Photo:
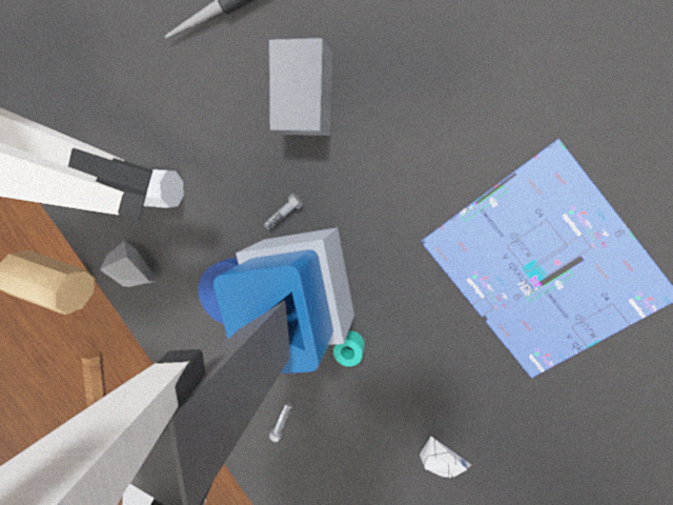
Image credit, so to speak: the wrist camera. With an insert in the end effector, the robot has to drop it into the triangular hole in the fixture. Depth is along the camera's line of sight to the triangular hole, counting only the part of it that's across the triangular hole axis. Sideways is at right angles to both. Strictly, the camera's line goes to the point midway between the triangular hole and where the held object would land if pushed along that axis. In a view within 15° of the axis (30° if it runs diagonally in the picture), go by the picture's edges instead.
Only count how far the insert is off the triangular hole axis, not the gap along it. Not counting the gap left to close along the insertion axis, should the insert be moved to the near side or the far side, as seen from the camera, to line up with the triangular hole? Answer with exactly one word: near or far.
near
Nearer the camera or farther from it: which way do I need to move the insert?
Nearer the camera.
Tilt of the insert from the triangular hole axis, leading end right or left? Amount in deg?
0 deg
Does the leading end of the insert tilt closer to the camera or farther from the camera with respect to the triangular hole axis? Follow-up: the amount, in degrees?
Farther, 2 deg
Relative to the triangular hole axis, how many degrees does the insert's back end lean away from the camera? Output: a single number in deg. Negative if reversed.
-2
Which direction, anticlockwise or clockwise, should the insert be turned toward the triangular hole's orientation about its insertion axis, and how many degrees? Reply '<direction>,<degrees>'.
anticlockwise,7
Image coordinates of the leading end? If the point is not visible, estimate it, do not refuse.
(271, 328)
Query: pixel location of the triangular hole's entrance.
(281, 323)
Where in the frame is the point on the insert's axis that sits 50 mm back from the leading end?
(221, 386)
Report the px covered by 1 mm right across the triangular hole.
2.0
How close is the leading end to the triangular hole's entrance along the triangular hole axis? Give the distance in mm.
3 mm
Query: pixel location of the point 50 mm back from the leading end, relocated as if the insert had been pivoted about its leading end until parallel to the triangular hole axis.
(218, 389)
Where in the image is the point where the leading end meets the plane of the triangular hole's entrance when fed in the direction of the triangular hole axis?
(274, 325)
